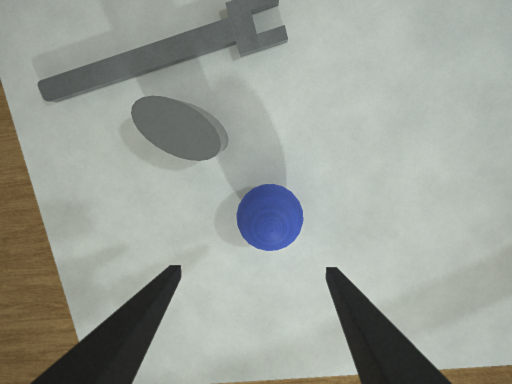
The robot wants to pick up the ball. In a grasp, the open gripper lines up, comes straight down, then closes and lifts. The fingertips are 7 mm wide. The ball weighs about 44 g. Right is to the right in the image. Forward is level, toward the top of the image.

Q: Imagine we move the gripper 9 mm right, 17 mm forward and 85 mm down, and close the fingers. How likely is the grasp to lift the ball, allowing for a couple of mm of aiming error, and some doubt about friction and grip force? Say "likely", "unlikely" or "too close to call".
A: unlikely

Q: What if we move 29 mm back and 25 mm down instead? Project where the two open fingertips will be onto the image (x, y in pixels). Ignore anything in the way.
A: [196, 294] and [313, 295]

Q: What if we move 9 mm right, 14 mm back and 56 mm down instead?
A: [220, 246] and [321, 247]

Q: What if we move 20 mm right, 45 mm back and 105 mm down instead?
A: [242, 256] and [319, 257]
